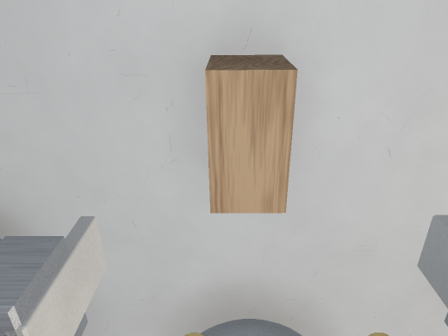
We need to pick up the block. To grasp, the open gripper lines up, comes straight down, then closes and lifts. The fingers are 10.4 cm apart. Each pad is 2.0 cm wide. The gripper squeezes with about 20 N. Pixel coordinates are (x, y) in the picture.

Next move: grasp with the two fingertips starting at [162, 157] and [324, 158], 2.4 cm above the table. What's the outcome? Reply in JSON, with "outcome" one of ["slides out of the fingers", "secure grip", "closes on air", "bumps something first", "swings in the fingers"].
{"outcome": "secure grip"}
